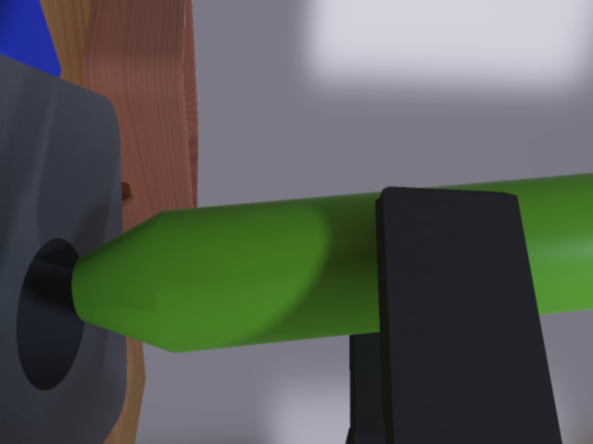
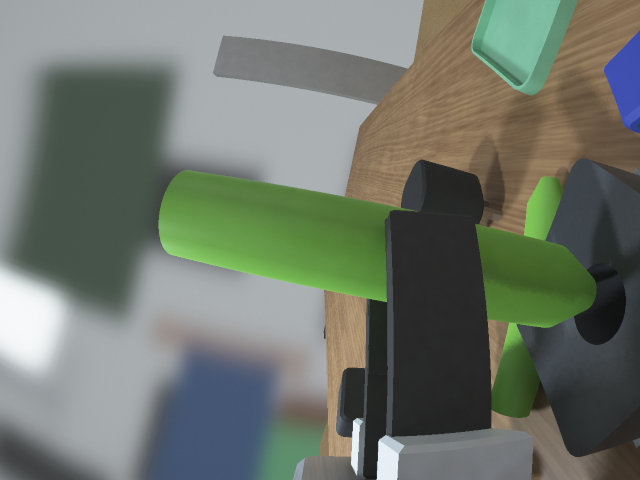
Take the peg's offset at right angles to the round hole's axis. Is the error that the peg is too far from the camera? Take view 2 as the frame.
Yes

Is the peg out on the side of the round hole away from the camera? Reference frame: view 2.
Yes

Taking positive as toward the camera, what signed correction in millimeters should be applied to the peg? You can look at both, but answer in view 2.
+1.9 mm

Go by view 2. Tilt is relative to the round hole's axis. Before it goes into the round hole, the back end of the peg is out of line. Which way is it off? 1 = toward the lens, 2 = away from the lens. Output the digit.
2

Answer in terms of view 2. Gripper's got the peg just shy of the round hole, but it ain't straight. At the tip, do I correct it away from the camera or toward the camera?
Away

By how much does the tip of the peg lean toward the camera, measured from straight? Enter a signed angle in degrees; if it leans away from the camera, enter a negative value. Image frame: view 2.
2.1°

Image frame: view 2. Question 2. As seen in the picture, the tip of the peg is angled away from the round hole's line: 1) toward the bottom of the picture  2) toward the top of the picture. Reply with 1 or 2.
1

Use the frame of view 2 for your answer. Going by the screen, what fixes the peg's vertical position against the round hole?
Bring it lower

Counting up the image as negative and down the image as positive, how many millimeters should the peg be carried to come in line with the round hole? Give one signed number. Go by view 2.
+3.2 mm

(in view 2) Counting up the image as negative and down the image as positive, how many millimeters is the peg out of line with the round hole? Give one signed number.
-3.2 mm
